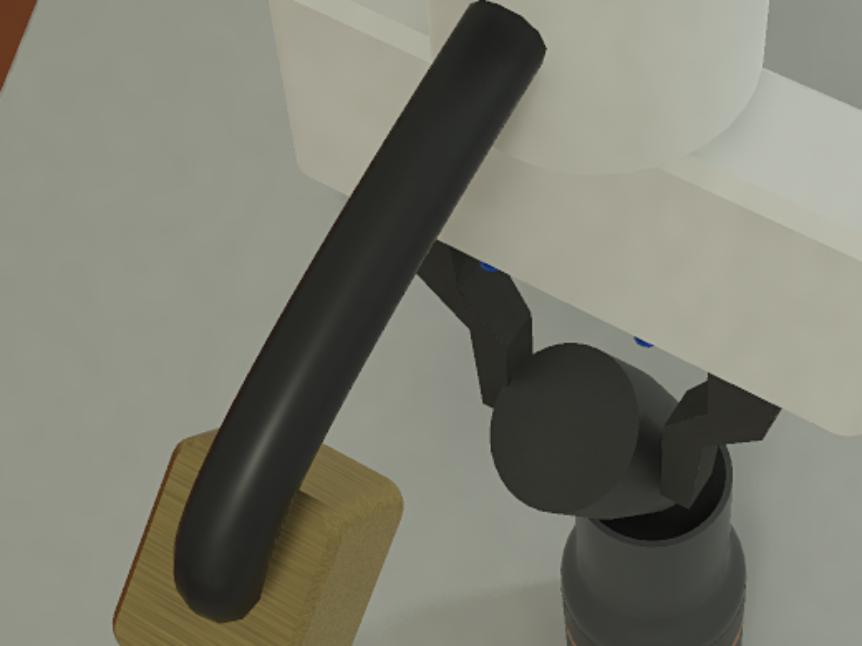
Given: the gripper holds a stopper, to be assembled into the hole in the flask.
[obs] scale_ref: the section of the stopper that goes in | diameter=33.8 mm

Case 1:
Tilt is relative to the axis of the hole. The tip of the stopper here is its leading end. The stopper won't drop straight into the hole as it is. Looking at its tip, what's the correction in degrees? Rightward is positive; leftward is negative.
-27°
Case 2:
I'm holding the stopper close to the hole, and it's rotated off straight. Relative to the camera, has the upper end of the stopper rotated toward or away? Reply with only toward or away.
toward
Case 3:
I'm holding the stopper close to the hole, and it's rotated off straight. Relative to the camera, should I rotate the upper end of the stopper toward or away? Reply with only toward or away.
away
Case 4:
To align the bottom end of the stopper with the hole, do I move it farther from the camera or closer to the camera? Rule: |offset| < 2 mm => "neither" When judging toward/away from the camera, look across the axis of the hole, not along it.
Farther
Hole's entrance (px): (652, 472)
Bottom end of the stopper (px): (650, 453)
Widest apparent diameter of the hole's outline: 147 px
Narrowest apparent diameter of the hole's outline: 132 px
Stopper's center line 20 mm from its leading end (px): (608, 441)
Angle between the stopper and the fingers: 35°
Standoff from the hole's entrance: 1.47 cm
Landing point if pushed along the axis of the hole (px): (651, 483)
